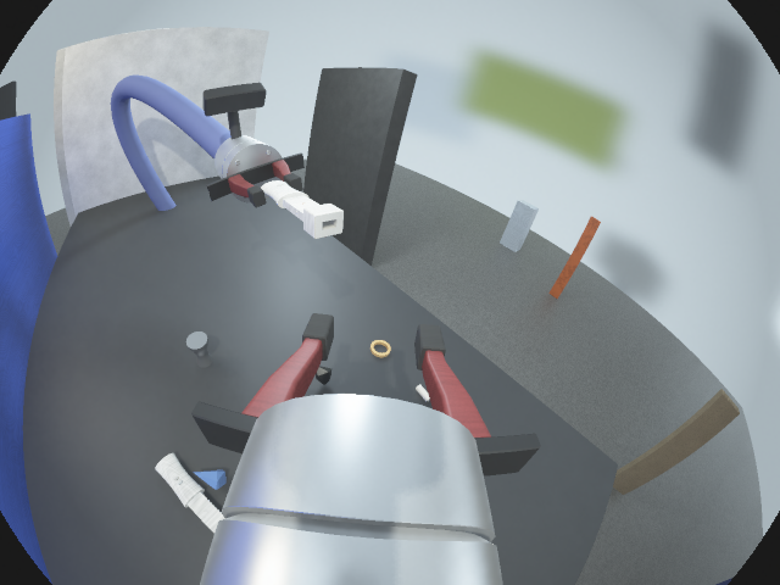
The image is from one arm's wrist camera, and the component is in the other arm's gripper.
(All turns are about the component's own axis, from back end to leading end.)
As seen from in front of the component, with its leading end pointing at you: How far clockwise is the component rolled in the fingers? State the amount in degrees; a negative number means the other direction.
11
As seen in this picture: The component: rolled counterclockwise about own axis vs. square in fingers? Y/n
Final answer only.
no
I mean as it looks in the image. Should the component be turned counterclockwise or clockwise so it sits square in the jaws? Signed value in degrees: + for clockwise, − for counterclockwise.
-11
